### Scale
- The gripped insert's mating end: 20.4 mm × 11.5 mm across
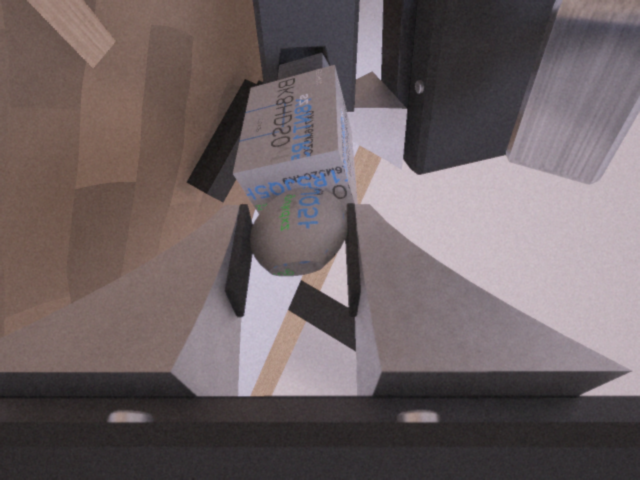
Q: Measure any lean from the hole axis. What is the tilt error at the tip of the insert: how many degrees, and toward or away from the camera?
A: 6° toward the camera
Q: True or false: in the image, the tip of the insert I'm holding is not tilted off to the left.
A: True
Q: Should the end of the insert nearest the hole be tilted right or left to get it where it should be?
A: left
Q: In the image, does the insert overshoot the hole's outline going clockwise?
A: No.
